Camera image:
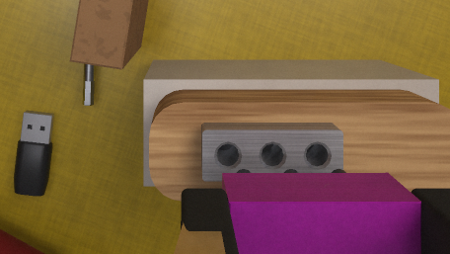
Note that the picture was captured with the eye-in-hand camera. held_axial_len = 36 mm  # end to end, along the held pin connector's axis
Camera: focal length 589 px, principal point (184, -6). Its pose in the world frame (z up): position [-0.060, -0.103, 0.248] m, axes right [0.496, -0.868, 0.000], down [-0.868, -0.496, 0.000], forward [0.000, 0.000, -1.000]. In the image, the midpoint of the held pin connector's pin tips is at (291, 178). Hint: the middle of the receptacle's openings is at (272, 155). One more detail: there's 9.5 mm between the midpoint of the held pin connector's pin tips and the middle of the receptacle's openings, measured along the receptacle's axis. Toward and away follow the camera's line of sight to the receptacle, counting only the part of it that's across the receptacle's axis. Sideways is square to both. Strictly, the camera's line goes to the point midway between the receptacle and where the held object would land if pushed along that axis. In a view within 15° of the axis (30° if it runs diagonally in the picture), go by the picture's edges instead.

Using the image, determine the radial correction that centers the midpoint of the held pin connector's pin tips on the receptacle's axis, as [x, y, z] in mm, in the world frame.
[1.1, 4.3, 0.0]
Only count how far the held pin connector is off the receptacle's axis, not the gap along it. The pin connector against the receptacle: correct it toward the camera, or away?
toward the camera
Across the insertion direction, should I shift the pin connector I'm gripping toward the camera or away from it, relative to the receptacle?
I should shift it toward the camera.
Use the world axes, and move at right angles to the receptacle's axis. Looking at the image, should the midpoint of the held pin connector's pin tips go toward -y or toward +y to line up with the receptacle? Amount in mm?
+y, 4.3 mm
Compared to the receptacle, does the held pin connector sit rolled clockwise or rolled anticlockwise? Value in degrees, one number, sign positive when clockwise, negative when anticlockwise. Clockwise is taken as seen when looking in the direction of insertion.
0
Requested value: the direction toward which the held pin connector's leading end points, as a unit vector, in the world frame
[0.00, 0.00, -1.00]
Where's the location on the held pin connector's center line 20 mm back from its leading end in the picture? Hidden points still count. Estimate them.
(308, 206)
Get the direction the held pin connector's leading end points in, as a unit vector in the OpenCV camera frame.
[0.00, 0.00, 1.00]
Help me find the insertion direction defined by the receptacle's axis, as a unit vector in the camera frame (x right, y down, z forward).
[0.00, 0.00, 1.00]
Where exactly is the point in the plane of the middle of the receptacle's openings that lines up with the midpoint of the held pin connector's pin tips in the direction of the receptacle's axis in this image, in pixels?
(284, 167)
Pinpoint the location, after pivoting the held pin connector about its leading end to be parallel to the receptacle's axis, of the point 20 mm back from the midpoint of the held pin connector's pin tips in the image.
(307, 206)
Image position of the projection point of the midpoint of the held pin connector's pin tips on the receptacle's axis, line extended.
(278, 166)
